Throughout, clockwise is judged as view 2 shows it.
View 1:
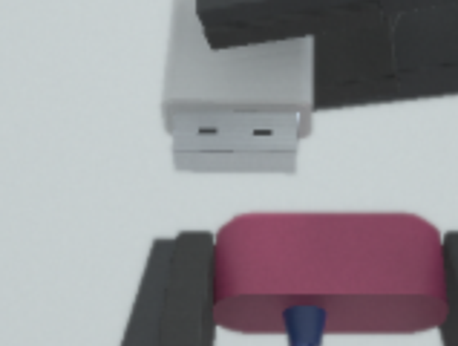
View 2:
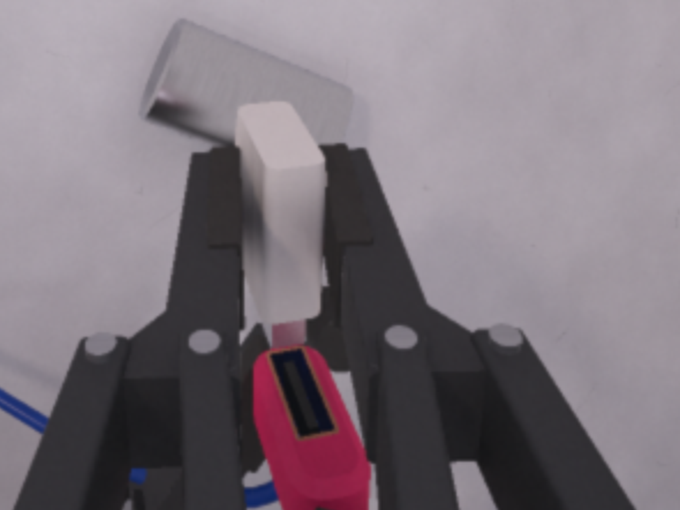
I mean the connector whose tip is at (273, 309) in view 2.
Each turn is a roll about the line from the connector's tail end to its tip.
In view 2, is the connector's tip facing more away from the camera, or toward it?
away

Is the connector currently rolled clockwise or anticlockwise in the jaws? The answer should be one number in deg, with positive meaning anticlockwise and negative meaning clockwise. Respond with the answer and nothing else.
13
